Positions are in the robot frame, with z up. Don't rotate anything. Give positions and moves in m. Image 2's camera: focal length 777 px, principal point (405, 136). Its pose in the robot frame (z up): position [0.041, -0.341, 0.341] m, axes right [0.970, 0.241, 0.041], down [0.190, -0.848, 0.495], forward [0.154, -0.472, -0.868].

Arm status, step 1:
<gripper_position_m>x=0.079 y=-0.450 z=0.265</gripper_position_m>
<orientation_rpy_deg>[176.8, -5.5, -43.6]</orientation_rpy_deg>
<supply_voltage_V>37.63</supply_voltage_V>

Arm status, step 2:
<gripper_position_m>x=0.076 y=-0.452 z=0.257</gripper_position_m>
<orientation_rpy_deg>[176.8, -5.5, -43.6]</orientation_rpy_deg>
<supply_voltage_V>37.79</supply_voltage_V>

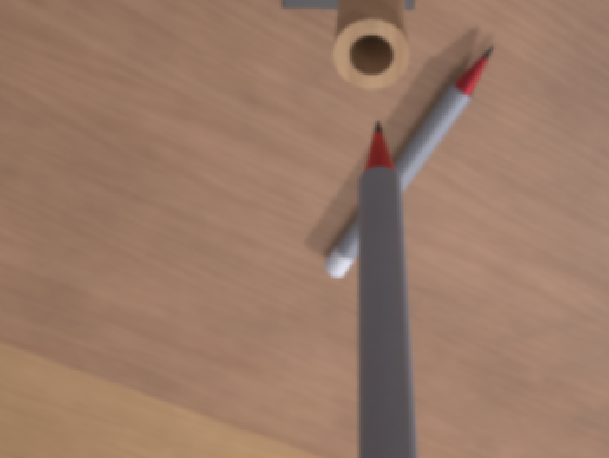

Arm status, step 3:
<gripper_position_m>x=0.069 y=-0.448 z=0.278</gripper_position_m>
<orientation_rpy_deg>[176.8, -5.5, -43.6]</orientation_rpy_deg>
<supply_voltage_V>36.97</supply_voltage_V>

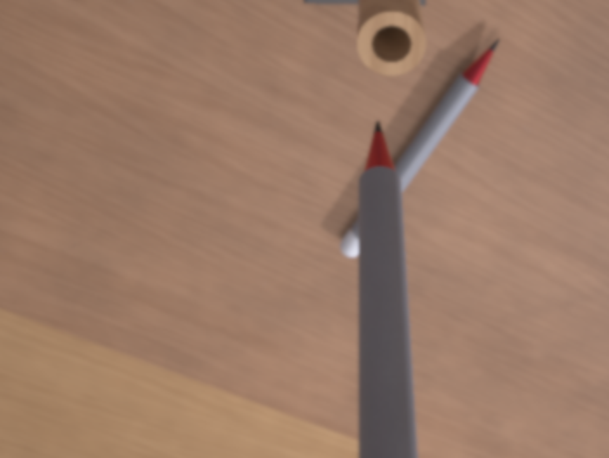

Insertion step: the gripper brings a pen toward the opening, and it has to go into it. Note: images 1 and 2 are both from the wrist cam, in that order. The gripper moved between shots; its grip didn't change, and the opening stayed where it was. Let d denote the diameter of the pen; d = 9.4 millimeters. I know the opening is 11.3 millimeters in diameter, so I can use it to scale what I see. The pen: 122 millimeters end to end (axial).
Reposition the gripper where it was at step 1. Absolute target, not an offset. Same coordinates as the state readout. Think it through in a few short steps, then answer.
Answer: Now at x=0.069 y=-0.448 z=0.278
Move by x=0.010 y=-0.002 z=-0.013
x: 0.069 + 0.010 = 0.079
y: -0.448 - 0.002 = -0.450
z: 0.278 - 0.013 = 0.265
=> x=0.079 y=-0.450 z=0.265

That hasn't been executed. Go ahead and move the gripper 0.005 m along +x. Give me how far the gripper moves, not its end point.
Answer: x=0.005 y=0.000 z=0.000
